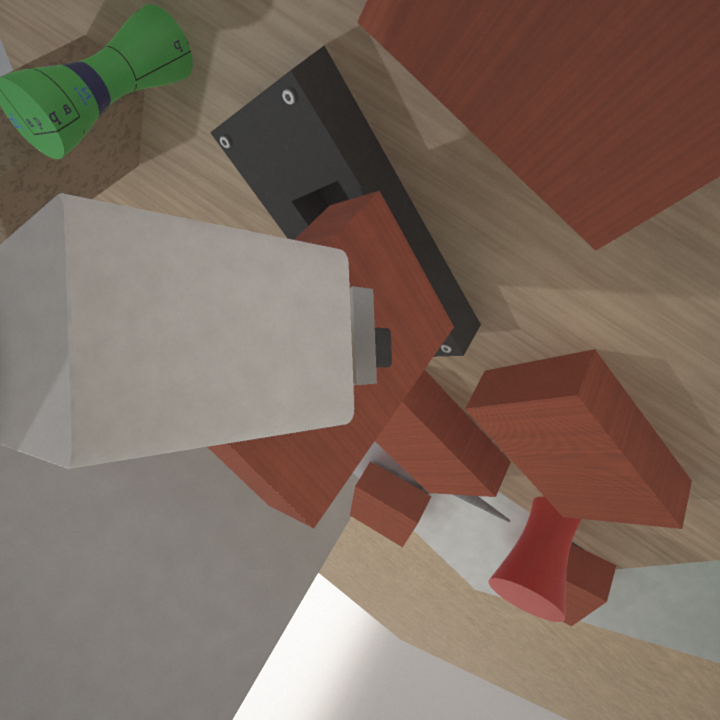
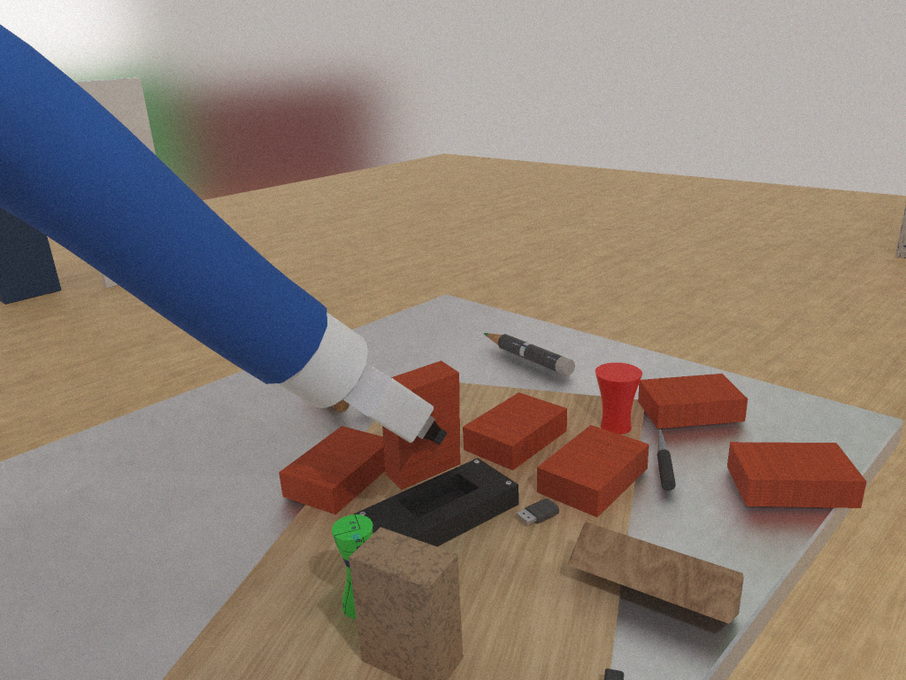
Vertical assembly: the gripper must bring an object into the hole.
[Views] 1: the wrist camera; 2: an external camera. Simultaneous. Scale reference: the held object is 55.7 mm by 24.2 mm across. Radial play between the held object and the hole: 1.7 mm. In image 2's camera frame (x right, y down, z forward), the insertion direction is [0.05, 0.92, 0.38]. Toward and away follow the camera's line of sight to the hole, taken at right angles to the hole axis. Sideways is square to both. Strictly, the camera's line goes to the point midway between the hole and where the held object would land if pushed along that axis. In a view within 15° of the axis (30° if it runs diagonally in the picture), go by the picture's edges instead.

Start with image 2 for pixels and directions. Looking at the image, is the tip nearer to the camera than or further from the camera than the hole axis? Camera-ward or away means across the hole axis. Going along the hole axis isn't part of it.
further
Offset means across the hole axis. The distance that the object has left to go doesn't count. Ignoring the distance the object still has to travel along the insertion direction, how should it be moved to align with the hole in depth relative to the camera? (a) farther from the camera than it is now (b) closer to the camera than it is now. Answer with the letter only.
b
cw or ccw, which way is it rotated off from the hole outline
cw
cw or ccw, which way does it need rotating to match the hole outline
ccw
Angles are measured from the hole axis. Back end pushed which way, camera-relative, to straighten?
Away from the camera.
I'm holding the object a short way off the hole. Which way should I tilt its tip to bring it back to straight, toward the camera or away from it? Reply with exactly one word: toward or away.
toward
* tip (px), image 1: (393, 267)
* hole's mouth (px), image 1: (356, 256)
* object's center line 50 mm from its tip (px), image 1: (308, 369)
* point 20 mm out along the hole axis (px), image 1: (329, 289)
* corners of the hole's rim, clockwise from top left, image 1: (291, 201), (338, 180), (419, 309), (370, 315)
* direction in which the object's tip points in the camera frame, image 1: [0.55, -0.70, 0.45]
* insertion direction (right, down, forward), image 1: [0.50, -0.71, 0.49]
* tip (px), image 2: (423, 469)
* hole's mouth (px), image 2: (438, 494)
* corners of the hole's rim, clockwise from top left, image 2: (397, 501), (458, 473), (479, 487), (417, 517)
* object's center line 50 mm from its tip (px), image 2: (421, 416)
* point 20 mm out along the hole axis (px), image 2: (437, 472)
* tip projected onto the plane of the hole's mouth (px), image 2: (424, 479)
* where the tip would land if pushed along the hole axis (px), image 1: (406, 251)
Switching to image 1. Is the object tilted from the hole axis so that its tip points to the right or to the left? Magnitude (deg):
right, 2°
